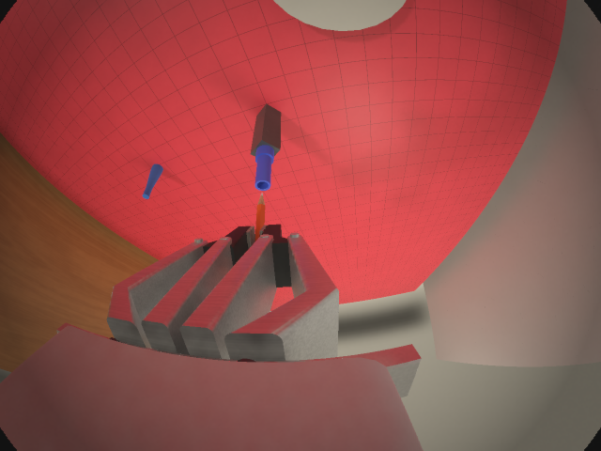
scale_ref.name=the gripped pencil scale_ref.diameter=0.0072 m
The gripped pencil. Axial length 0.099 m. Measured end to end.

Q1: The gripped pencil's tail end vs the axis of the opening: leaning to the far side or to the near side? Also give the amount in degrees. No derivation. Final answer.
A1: 0 degrees
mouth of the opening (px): (262, 185)
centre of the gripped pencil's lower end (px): (261, 192)
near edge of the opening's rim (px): (262, 181)
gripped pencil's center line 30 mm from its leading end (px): (260, 225)
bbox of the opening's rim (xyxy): [257, 181, 268, 189]
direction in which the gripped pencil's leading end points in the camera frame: [-0.05, -0.86, 0.51]
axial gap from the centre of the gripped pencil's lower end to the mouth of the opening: 0.9 cm
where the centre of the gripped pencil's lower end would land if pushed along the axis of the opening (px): (262, 184)
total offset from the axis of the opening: 0.2 cm
